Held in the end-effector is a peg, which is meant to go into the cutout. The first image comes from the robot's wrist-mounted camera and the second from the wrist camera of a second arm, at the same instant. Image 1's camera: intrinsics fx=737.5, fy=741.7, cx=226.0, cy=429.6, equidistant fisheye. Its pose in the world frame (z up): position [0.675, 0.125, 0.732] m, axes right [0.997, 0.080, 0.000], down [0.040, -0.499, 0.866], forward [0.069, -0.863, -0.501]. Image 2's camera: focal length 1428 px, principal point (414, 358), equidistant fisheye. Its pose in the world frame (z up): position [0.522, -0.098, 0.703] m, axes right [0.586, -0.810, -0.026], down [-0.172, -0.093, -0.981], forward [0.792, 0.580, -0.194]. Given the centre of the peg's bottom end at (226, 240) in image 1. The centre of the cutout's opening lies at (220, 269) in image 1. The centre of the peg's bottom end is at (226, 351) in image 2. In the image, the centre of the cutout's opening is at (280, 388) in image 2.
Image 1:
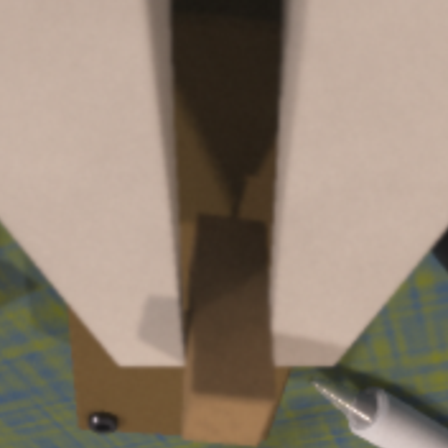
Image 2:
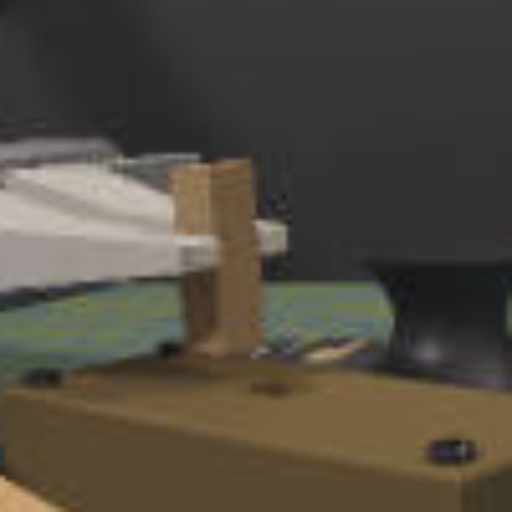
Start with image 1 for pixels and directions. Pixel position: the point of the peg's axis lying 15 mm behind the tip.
(226, 324)
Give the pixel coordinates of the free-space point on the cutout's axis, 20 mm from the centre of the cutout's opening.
(219, 380)
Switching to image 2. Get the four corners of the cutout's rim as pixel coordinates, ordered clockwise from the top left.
(237, 390), (279, 379), (323, 386), (281, 398)
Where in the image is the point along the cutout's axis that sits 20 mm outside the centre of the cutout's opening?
(274, 257)
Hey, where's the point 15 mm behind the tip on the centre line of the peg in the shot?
(218, 256)
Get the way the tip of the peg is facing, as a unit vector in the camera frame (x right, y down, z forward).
[0.07, 0.98, 0.17]
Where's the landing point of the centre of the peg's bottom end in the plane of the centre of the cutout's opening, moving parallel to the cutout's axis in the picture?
(227, 381)
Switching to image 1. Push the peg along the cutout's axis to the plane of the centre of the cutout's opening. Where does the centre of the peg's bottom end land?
(226, 216)
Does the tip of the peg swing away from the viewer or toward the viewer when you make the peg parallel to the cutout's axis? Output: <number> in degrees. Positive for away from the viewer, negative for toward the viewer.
-3
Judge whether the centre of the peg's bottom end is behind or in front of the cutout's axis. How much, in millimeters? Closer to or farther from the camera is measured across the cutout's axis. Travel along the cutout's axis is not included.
11.0 mm in front
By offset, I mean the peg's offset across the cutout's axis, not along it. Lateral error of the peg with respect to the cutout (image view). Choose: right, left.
Right
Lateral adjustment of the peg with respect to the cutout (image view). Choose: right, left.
Left
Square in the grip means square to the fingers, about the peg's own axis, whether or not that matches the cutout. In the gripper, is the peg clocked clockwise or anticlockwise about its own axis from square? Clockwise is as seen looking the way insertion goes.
clockwise
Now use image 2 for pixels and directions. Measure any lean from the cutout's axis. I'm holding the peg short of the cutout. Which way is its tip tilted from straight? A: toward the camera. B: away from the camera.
A
